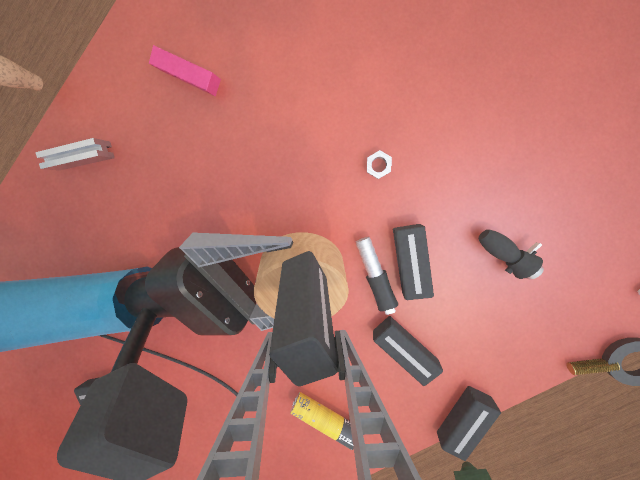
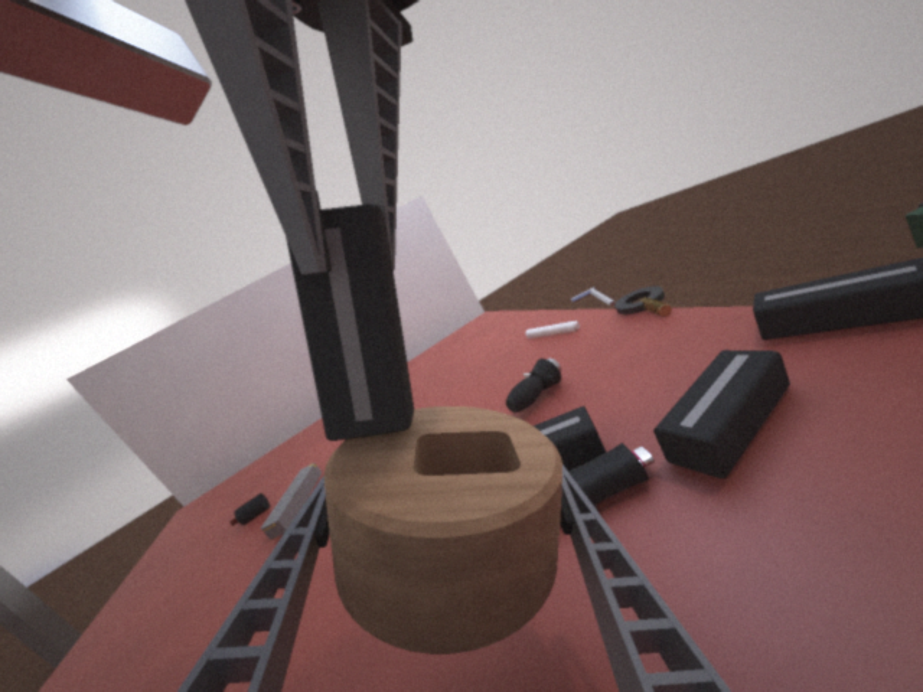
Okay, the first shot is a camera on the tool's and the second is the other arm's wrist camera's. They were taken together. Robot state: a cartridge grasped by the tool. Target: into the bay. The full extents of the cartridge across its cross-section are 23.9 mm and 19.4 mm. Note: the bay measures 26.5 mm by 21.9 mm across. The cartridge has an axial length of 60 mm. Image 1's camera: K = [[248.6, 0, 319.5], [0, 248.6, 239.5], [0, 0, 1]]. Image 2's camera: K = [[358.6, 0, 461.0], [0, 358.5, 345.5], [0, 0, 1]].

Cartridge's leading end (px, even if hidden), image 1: (304, 270)
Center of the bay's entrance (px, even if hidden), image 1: (302, 303)
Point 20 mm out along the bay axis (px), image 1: (301, 329)
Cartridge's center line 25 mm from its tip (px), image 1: (304, 300)
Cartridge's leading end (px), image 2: (373, 424)
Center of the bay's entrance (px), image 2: (465, 450)
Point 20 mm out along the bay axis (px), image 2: (464, 378)
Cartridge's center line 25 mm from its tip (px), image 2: (359, 342)
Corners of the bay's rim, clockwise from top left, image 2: (417, 433), (507, 430), (524, 471), (411, 476)
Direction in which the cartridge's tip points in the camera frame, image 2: [0.12, 0.98, 0.17]
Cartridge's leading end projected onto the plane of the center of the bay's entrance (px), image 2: (374, 429)
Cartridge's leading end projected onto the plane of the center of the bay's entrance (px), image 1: (304, 268)
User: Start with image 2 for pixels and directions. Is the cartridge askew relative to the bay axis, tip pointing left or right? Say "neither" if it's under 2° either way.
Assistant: Right
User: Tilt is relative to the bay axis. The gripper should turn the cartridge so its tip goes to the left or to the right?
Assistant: So the tip goes to the left.
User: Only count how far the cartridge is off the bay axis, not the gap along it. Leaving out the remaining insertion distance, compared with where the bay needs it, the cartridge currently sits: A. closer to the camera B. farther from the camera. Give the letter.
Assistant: B
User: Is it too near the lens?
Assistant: No
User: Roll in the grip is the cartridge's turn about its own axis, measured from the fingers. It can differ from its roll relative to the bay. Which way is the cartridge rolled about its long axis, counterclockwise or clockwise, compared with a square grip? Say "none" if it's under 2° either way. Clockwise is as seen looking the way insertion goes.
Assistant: Counterclockwise
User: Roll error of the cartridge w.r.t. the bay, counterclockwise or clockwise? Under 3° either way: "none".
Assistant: none
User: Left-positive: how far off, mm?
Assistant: 25.2 mm
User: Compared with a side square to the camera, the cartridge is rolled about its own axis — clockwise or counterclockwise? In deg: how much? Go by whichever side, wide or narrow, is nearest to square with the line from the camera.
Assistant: 13° clockwise
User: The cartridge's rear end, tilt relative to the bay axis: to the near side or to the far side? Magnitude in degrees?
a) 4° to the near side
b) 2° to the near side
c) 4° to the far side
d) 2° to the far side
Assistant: c
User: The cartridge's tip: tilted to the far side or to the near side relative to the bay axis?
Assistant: Near side
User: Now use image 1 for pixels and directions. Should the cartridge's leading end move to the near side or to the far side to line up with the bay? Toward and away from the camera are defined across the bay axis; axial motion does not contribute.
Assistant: Far side
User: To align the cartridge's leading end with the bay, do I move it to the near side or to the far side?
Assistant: Far side
